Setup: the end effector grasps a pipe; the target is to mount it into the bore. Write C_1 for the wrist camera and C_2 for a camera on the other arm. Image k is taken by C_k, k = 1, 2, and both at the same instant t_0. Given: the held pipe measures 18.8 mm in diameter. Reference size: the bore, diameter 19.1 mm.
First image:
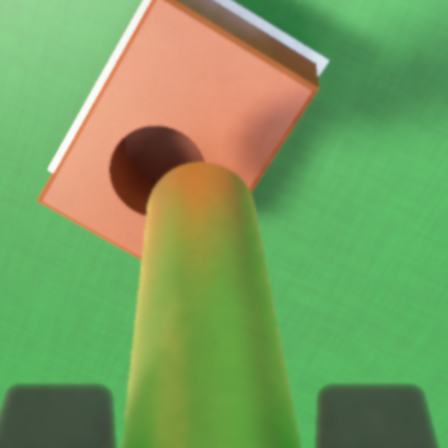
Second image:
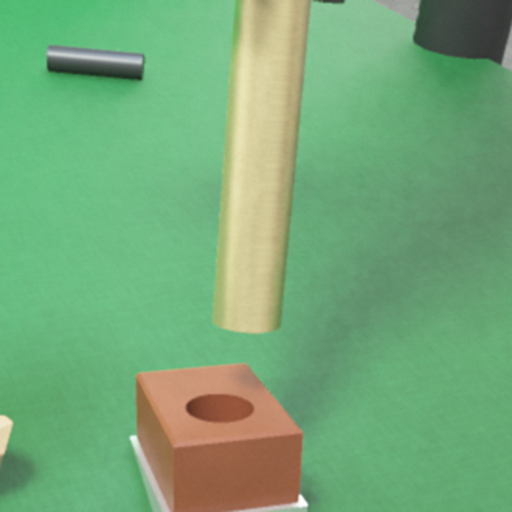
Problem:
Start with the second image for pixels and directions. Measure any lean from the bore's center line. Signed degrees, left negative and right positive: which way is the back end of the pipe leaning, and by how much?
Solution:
+3°
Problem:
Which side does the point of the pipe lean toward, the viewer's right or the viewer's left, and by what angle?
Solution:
The viewer's left, 3°
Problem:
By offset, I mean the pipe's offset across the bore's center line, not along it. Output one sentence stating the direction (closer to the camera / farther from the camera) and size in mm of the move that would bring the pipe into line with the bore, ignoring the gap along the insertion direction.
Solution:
Move it 7.8 mm closer to the camera.
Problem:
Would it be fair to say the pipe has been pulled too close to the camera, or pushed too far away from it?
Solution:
pushed
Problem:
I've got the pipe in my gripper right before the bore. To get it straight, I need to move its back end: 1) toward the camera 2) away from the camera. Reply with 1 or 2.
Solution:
1
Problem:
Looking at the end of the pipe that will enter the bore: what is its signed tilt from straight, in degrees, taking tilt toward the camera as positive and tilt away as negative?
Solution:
5°
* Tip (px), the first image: (201, 213)
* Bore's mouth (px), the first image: (157, 172)
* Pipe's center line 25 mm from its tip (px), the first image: (203, 269)
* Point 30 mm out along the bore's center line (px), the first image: (136, 229)
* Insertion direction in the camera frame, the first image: [0.05, -0.37, 0.93]
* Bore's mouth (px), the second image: (219, 407)
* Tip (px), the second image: (246, 323)
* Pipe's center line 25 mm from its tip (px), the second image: (254, 231)
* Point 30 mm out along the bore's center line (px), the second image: (222, 304)
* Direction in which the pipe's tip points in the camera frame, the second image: [-0.07, 0.94, 0.33]
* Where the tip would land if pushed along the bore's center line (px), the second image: (244, 396)
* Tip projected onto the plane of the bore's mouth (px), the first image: (210, 173)
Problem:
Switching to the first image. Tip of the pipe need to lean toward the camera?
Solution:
Yes
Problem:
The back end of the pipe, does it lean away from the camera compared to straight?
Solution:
No
